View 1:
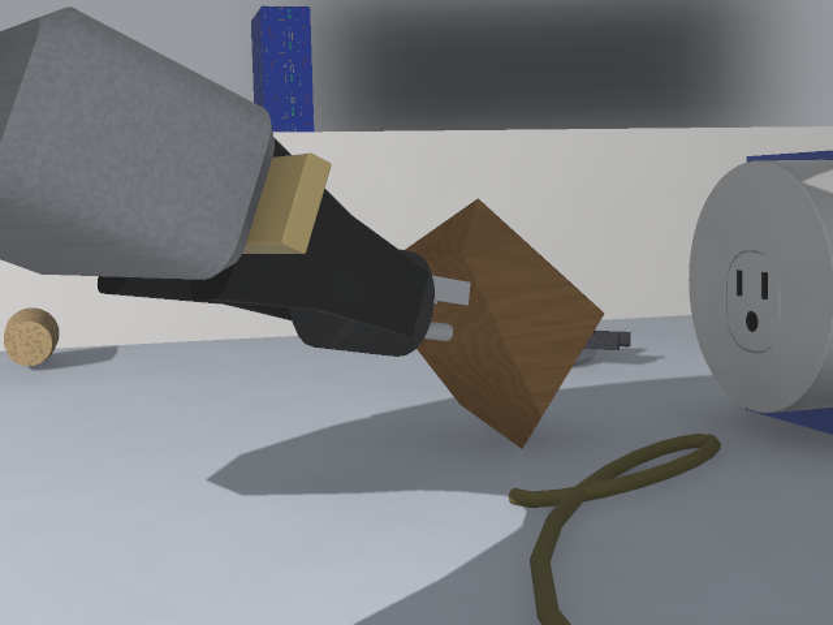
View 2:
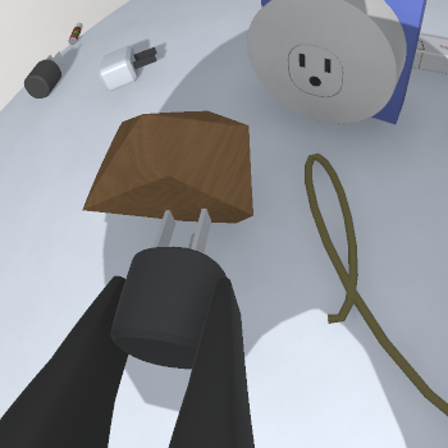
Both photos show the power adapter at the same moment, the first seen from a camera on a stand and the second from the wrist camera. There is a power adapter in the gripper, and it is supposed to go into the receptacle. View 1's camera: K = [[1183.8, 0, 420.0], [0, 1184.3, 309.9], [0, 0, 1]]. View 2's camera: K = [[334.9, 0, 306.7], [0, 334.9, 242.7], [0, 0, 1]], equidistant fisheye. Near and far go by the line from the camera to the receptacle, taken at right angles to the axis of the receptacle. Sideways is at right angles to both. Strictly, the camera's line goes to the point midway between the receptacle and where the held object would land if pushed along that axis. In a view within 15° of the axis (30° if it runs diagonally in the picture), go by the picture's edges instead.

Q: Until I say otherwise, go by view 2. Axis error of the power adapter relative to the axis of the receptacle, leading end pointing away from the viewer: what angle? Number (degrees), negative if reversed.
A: 21

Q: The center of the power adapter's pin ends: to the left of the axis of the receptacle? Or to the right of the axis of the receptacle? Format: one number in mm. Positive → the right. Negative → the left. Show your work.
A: Leading end at (193, 225), receptacle at (314, 71)
Gap along the axis ≈ 92.2 mm
Pushed straight in, it lands at (302, 66)
Its miss has a component of 12.7 px to the left
Scale that way ≈ 2.1 px/mm
Offset = 12.7 / 2.1 = 6.0 mm
Final answer: -6.0

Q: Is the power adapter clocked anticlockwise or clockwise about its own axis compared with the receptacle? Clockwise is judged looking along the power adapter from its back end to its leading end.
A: Anticlockwise

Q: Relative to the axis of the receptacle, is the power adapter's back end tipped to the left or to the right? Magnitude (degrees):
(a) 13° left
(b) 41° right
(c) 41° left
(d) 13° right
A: d
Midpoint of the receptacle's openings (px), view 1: (751, 301)
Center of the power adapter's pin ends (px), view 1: (450, 311)
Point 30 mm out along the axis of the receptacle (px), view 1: (661, 306)
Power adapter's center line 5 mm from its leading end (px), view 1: (437, 309)
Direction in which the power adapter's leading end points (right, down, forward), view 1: [0.75, 0.11, 0.65]
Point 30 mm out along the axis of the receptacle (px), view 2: (287, 109)
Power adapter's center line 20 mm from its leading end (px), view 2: (179, 276)
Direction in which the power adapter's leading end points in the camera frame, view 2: [0.01, -0.80, 0.60]
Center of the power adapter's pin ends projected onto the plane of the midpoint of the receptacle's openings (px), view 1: (740, 295)

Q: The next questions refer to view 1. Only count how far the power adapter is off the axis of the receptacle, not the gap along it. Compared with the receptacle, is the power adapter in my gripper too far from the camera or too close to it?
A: It's too far from the camera.

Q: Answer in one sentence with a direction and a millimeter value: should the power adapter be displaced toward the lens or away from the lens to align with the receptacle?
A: It should be displaced 6.0 mm toward the lens.
